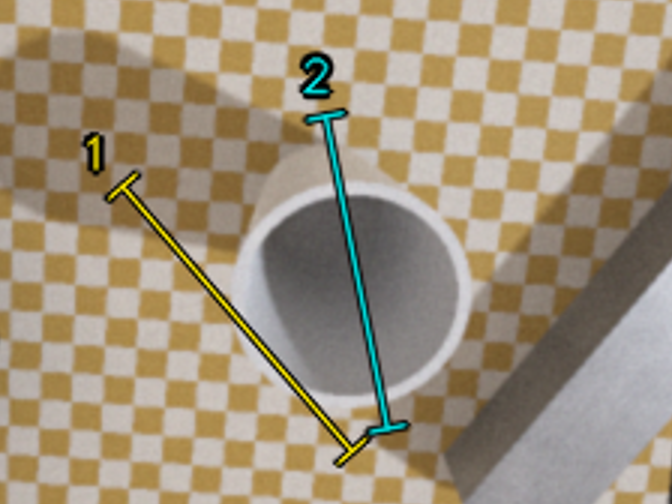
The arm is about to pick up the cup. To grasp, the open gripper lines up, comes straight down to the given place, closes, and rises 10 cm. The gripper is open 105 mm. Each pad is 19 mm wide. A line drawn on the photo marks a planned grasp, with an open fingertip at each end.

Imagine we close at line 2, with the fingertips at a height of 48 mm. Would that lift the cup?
Yes
